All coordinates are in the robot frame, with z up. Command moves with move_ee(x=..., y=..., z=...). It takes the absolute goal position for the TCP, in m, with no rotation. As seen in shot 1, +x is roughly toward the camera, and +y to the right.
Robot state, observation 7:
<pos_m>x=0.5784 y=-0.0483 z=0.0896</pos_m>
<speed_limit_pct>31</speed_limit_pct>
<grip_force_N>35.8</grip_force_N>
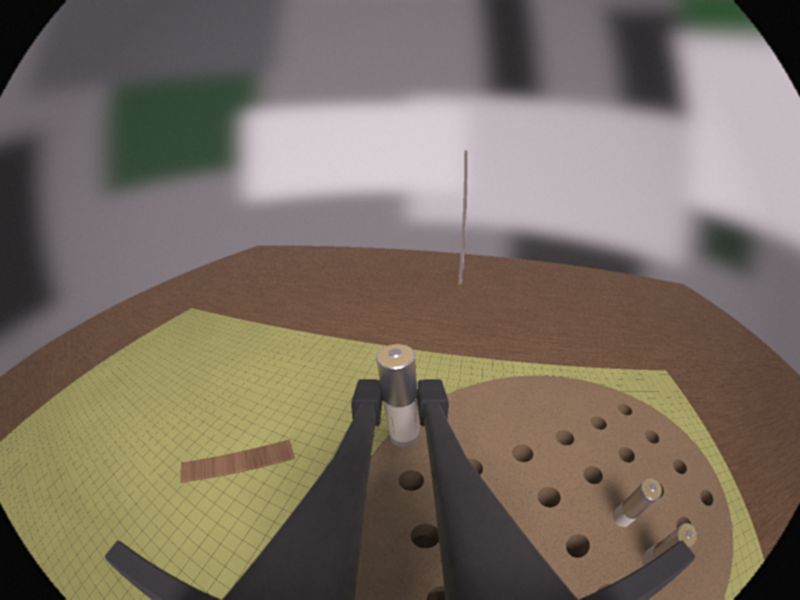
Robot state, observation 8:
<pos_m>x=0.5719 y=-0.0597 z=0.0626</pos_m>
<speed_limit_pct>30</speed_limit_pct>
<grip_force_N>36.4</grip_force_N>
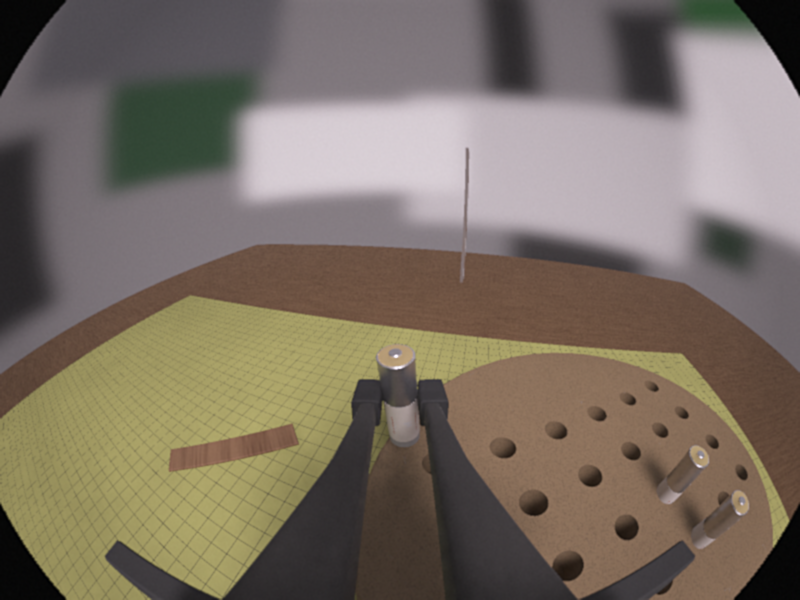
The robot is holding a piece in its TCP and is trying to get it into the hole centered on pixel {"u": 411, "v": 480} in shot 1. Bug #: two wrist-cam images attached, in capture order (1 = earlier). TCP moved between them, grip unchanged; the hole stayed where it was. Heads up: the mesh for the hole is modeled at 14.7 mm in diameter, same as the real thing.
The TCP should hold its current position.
move_ee(x=0.5719, y=-0.0597, z=0.0626)

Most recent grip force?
36.4 N
